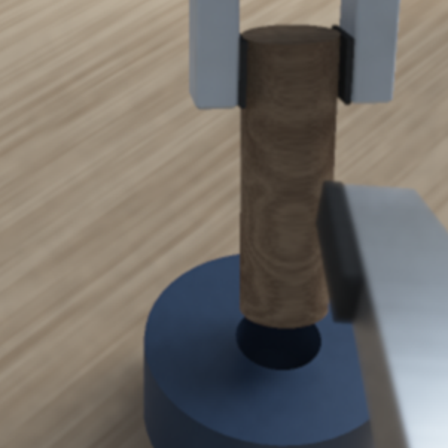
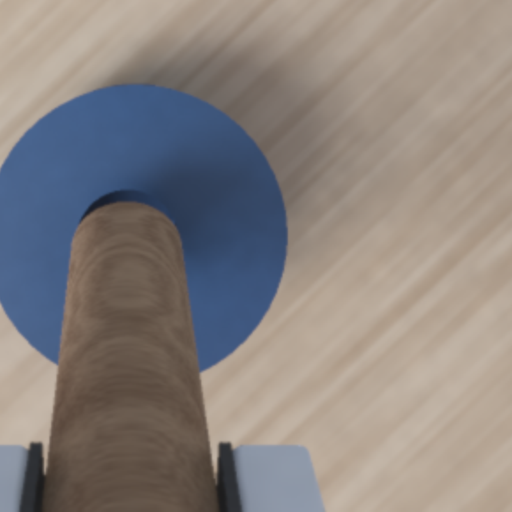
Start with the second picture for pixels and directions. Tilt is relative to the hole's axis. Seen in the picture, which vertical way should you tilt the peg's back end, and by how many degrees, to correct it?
Up, 20°

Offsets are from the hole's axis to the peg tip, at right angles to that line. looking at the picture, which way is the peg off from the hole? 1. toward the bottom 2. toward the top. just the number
2
